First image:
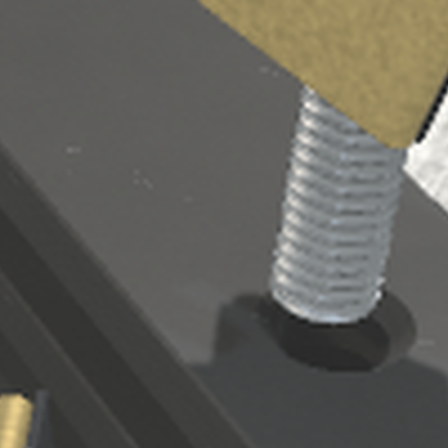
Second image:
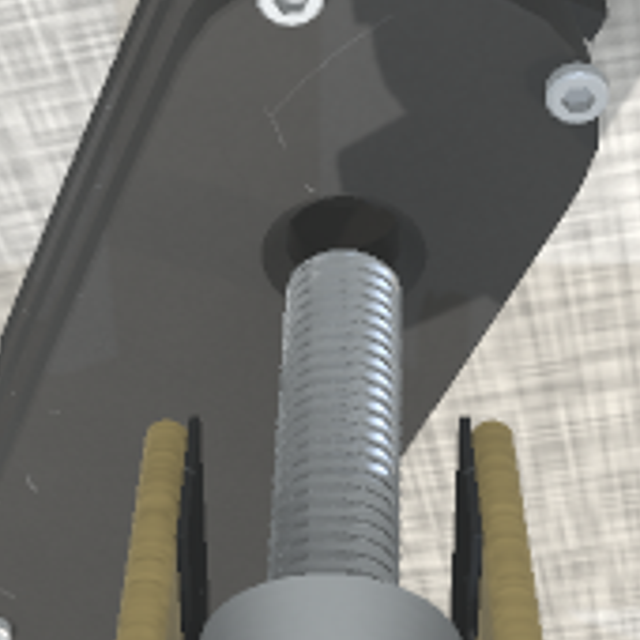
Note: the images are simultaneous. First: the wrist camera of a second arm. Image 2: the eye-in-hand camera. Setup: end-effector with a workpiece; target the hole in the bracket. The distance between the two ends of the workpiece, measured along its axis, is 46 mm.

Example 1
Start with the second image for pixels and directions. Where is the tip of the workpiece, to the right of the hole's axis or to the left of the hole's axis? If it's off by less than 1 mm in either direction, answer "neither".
neither
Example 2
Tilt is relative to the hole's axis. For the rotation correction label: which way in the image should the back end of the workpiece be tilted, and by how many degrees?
Right, 1.6°
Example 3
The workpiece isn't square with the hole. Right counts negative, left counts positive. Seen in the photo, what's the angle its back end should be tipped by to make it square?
-1.6°
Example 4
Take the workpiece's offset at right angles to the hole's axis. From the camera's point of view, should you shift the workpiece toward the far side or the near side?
The near side
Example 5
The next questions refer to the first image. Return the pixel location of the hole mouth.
(336, 321)
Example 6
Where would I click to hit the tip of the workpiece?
(323, 292)
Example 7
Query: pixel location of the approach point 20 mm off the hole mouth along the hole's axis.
(368, 132)
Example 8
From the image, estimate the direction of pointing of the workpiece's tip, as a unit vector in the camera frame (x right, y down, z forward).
[-0.14, 0.80, 0.59]
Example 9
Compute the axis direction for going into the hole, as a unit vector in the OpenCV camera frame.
[-0.12, 0.79, 0.60]
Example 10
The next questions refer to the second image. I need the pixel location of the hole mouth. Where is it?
(343, 256)
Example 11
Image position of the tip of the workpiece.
(343, 289)
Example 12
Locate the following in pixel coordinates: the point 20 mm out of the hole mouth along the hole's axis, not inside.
(345, 428)
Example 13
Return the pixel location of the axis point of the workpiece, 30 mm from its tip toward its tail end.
(334, 562)
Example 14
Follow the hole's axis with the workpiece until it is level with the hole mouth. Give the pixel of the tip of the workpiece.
(343, 271)
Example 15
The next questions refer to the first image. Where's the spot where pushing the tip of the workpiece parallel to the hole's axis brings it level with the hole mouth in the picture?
(320, 312)
